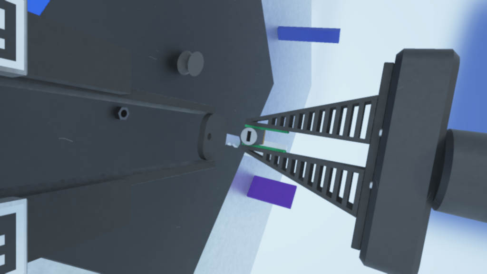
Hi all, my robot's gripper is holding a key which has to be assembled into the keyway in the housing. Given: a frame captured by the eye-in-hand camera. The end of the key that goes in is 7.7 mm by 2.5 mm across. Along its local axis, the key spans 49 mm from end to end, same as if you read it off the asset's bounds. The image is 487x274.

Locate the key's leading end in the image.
(238, 142)
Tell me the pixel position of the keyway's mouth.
(248, 136)
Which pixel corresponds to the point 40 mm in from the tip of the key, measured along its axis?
(210, 136)
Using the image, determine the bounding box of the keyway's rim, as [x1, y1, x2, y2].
[246, 130, 251, 141]
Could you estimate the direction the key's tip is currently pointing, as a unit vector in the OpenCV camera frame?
[0.38, 0.09, 0.92]
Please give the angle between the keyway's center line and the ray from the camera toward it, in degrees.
22°
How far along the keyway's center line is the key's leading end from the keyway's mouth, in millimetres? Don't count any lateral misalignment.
25 mm
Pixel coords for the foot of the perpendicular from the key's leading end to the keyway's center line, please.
(235, 136)
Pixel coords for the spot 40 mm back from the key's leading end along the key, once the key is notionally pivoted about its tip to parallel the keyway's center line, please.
(209, 143)
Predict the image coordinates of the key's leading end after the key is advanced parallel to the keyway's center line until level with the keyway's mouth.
(251, 141)
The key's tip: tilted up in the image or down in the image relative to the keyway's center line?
down
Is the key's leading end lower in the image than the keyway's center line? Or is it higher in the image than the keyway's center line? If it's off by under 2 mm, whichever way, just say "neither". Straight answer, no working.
lower
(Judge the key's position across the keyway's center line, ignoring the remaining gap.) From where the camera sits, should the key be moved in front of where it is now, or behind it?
behind
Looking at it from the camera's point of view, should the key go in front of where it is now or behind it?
behind
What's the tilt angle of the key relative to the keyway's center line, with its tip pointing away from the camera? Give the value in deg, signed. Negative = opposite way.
1
